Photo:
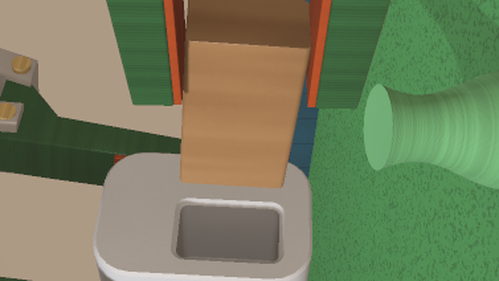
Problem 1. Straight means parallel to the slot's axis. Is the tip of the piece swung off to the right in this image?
No.
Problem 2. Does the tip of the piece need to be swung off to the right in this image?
Yes.
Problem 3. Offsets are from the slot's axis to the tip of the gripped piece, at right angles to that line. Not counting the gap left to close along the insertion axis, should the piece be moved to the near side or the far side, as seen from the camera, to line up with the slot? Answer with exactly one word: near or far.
near
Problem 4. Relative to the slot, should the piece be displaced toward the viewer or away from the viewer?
Toward the viewer
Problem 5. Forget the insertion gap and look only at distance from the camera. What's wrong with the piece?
Too far from the camera.
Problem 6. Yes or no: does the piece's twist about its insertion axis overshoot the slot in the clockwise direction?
No
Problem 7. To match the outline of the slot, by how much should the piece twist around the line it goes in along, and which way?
Clockwise, 2°.
